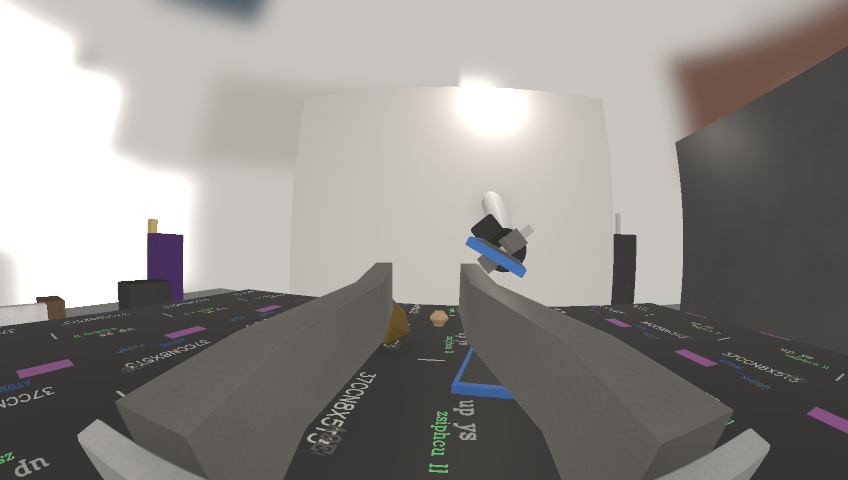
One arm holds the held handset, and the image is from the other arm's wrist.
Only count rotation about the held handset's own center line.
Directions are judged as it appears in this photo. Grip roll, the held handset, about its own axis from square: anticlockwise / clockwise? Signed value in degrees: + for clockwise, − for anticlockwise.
-22
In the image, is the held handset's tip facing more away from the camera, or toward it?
toward
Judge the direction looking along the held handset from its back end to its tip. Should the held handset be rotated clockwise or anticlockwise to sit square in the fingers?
anticlockwise
